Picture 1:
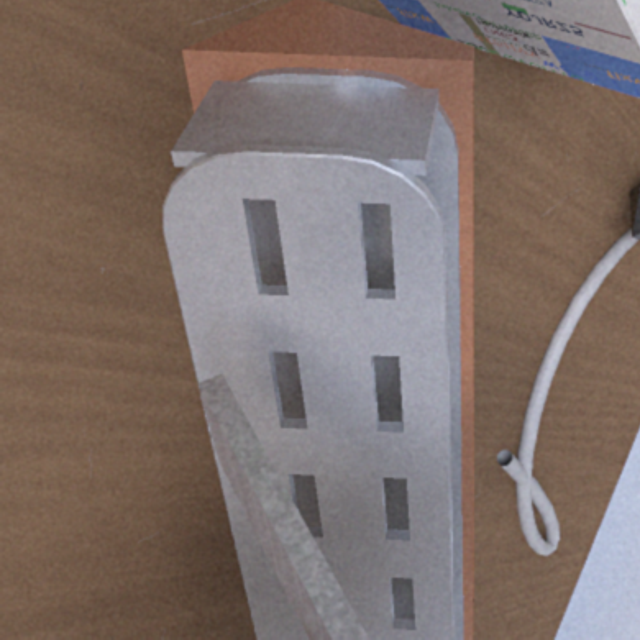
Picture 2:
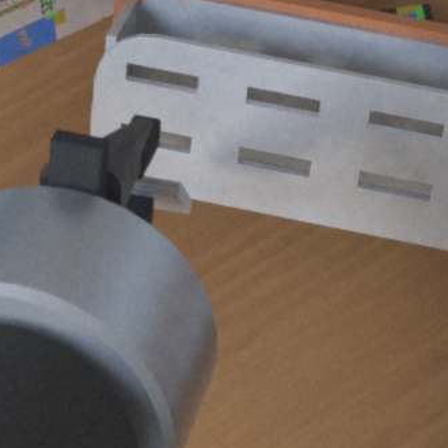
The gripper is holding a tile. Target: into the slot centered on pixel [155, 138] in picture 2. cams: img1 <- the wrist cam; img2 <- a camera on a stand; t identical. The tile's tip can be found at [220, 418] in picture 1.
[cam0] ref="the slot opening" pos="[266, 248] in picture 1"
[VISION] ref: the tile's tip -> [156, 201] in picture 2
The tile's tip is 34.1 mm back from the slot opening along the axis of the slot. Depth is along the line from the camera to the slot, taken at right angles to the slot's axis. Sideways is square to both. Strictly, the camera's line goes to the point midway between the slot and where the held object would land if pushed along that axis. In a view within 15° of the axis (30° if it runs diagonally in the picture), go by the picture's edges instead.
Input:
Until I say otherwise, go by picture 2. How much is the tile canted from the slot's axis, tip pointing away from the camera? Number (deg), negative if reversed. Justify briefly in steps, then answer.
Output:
Tip at [156, 201]
50 mm back along its center line: [146, 189]
If it were straight, that would be at [113, 296]
The difference has a component of 90.6 px toward the camera
At about 3.19 px/mm, that's 90.6 / 3.19 = 28.4 mm
Its rear end leans asin(28.4 / 50) = 35° that way, so its tip points away from the camera
=> 35
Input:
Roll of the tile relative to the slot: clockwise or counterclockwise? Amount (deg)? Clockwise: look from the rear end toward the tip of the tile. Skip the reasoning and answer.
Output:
counterclockwise, 1 deg
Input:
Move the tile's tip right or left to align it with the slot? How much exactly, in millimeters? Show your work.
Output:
Tip at [156, 201], slot at [155, 138]
Gap along the axis ≈ 34.1 mm
Pushed straight in, it lands at [182, 145]
Its miss has a component of 27.4 px right
Scale that way ≈ 3.39 px/mm
Offset = 27.4 / 3.39 = 8.1 mm
=> left, 8.1 mm
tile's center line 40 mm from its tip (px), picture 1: [328, 621]
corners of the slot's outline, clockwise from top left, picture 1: [242, 198], [275, 199], [288, 295], [258, 294]
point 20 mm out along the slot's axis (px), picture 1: [238, 320]
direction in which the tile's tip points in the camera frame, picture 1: [-0.55, -0.57, 0.61]
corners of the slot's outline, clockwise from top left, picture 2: [121, 123], [192, 137], [190, 153], [119, 139]
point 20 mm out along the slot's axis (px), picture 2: [139, 170]
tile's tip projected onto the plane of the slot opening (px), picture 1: [269, 284]
